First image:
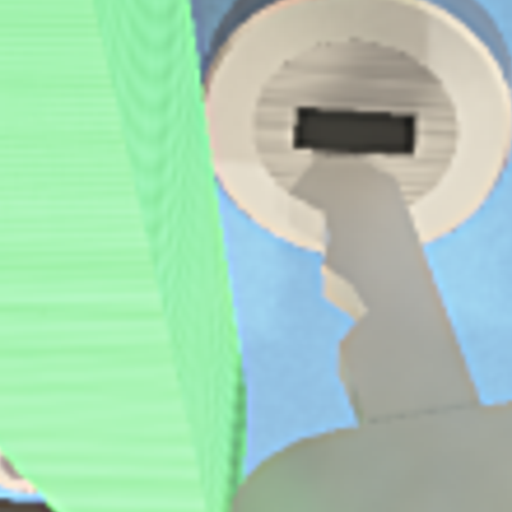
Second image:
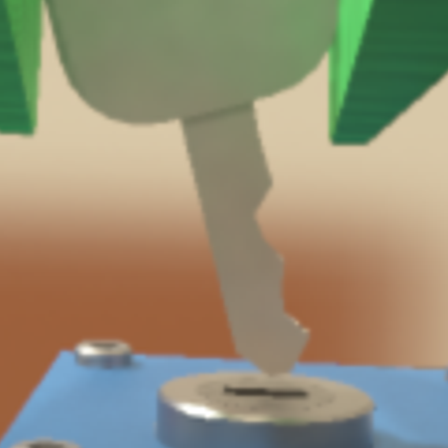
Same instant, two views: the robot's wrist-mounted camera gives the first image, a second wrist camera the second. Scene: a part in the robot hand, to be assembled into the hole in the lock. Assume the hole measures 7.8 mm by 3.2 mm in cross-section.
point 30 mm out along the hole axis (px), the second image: (278, 71)
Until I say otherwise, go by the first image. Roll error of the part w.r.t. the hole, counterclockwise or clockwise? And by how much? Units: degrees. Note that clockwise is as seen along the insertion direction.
counterclockwise, 3°
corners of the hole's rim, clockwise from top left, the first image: (295, 106), (417, 114), (414, 156), (293, 148)
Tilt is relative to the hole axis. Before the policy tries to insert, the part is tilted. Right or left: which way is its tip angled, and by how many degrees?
Left, 16 degrees
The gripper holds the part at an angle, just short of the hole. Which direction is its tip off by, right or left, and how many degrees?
Left, 16 degrees
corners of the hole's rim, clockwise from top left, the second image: (223, 387), (306, 391), (307, 399), (222, 394)
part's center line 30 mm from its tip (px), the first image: (442, 488)
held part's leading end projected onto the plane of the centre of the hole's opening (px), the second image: (279, 389)
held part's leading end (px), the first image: (331, 173)
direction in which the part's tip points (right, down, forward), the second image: [0.24, 0.97, 0.07]
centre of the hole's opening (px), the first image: (355, 131)
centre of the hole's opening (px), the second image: (265, 393)
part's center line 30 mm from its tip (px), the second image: (205, 63)
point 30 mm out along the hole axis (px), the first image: (327, 435)
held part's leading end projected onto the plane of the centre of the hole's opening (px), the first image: (332, 158)
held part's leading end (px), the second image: (280, 372)
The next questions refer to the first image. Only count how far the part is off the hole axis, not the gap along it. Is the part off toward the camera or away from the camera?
away from the camera
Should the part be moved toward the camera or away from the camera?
toward the camera
